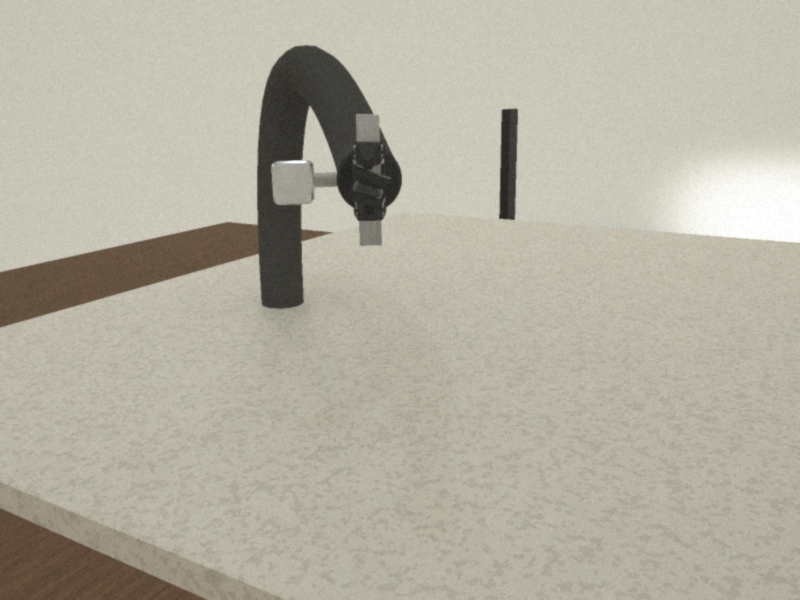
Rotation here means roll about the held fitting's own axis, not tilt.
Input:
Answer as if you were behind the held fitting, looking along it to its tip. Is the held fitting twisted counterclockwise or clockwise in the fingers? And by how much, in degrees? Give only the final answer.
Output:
counterclockwise, 19°
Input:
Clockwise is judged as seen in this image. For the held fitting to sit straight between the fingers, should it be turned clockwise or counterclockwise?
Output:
counterclockwise
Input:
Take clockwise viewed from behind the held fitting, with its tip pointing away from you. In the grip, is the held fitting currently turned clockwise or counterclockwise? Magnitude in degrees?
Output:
counterclockwise, 19°
